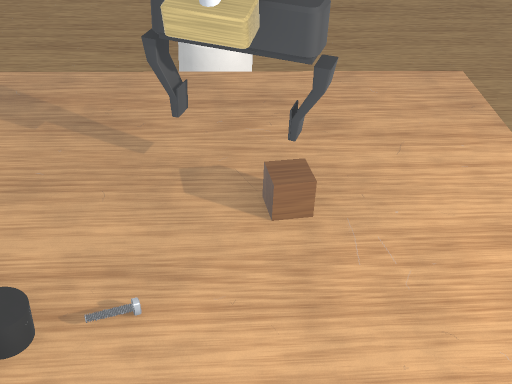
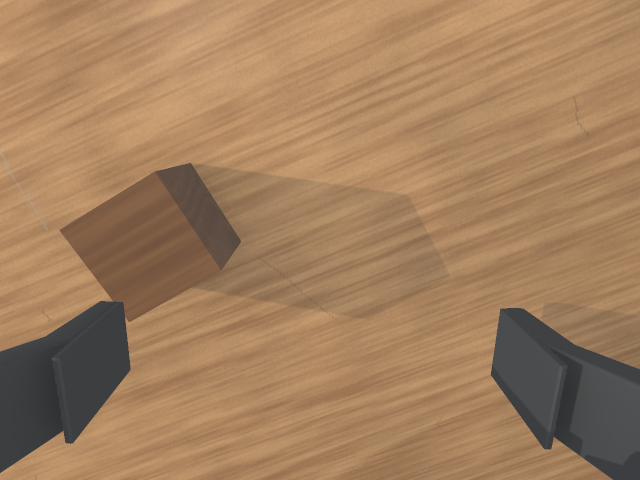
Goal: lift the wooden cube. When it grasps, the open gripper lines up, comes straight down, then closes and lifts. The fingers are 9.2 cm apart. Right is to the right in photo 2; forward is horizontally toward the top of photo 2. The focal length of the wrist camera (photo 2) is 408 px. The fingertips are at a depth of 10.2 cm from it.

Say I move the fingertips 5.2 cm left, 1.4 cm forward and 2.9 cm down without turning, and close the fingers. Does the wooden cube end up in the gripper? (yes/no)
yes
